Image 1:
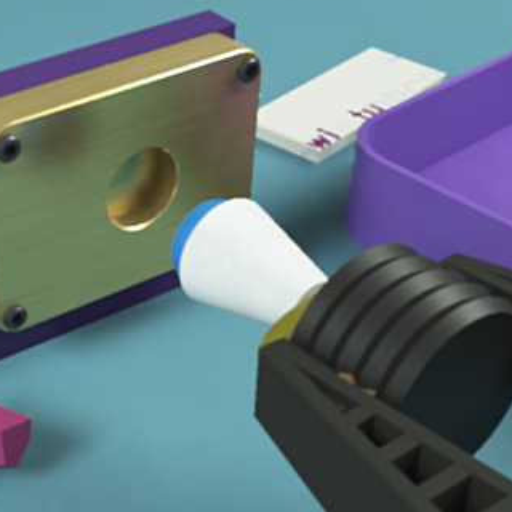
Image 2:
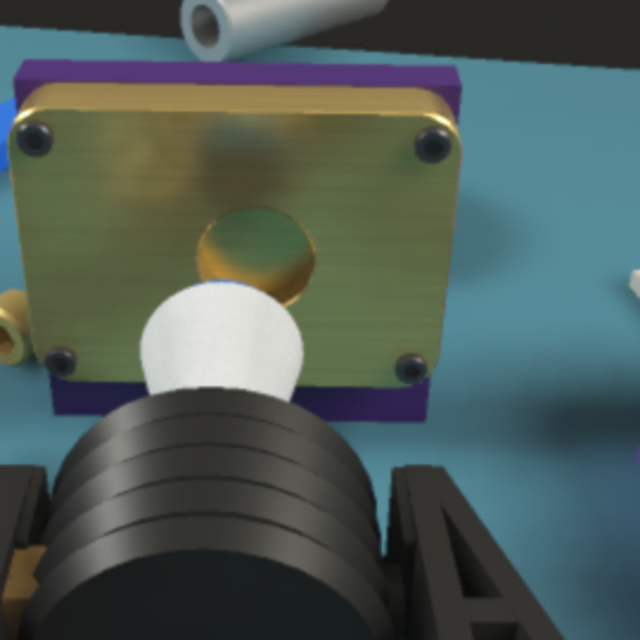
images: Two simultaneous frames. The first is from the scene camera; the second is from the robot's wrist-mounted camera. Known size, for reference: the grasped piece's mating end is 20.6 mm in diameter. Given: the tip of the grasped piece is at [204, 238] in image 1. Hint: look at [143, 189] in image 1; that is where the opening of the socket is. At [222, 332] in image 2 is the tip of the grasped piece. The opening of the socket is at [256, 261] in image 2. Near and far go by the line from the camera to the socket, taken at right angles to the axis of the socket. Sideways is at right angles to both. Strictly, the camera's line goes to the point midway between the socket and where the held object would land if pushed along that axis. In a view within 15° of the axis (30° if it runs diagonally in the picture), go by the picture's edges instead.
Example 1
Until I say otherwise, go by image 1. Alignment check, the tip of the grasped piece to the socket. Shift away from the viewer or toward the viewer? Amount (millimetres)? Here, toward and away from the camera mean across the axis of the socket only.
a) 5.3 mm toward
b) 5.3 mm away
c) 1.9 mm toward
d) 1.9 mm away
b
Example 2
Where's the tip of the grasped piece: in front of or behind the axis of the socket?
in front
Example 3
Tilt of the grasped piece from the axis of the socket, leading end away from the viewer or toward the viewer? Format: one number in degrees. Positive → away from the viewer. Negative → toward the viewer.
0
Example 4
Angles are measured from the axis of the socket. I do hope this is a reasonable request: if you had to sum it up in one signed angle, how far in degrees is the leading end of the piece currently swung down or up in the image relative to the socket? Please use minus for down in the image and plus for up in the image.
-3°
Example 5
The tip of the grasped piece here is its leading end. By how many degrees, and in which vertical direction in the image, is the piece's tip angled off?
3° down
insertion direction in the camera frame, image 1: [-0.55, -0.50, 0.67]
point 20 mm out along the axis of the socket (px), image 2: [252, 317]
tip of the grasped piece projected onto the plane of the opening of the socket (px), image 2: [232, 246]
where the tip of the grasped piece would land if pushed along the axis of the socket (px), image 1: [128, 183]
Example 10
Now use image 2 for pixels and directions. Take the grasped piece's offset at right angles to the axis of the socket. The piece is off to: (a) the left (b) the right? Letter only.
a
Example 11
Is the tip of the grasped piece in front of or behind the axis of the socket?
in front
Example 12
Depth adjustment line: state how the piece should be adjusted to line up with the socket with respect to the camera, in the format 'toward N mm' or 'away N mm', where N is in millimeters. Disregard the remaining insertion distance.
away 2.7 mm
